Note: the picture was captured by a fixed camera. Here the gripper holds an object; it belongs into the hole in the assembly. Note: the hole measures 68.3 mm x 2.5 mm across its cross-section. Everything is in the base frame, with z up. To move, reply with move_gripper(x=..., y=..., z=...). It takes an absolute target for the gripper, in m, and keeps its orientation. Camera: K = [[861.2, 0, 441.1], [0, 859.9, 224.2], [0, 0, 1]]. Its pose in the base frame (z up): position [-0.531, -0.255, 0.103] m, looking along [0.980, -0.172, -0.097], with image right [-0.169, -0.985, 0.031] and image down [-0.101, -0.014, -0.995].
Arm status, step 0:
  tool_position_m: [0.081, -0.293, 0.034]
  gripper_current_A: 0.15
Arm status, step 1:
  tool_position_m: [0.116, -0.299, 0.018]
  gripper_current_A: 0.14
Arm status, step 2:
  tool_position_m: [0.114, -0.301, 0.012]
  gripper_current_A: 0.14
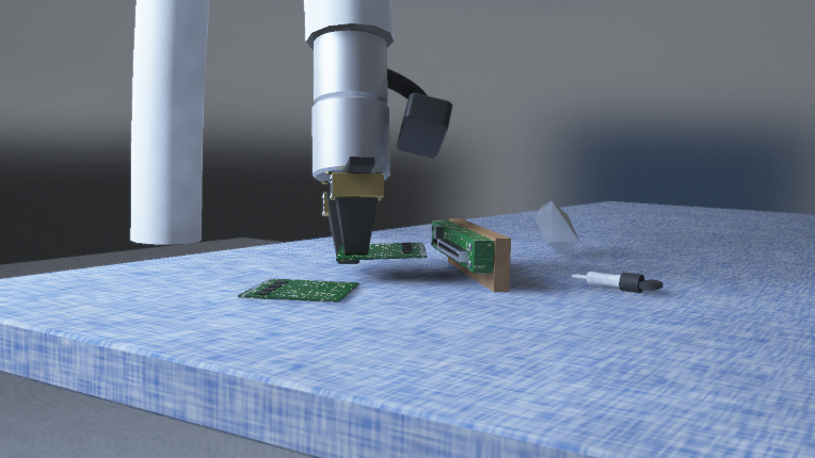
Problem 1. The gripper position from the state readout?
[0.114, -0.301, 0.012]

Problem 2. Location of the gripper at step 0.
[0.081, -0.293, 0.034]
